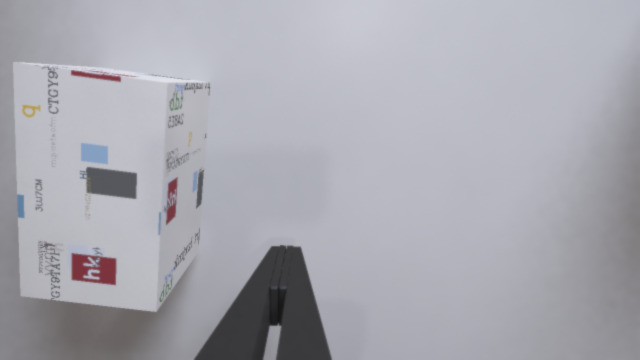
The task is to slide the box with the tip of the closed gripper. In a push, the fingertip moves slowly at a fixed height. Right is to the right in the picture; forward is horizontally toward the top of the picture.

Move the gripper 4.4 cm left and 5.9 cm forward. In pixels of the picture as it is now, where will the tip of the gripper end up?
(147, 94)

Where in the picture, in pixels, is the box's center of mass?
(125, 177)

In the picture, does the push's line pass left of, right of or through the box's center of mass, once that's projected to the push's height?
Right of it

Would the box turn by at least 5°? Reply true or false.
true

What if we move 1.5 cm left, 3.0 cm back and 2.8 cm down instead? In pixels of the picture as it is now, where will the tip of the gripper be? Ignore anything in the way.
(257, 298)

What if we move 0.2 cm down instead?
(286, 259)

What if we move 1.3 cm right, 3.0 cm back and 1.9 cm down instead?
(322, 308)
